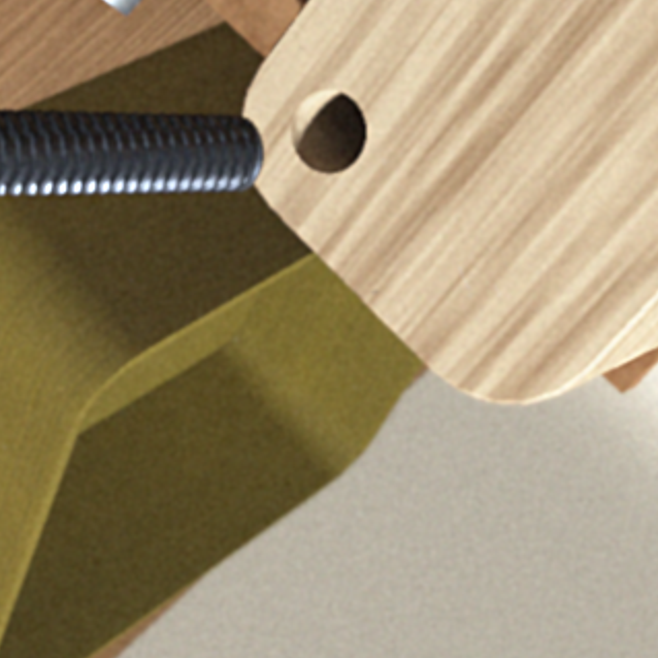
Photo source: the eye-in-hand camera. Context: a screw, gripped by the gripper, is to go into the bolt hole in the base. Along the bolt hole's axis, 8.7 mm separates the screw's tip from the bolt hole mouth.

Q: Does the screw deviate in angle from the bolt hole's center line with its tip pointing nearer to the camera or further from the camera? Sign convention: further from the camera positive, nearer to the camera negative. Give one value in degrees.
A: -19

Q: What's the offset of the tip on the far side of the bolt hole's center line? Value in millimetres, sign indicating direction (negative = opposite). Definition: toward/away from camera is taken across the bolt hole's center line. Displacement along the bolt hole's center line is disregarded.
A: +6

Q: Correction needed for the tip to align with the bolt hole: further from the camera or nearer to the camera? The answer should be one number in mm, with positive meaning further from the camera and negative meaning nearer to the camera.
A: -6
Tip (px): (240, 153)
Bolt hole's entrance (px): (328, 131)
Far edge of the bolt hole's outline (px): (290, 133)
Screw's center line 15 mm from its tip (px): (121, 152)
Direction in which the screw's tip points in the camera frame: [0.82, 0.03, 0.58]
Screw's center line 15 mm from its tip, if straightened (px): (158, 157)
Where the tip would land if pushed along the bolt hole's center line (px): (281, 151)
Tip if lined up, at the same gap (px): (288, 132)
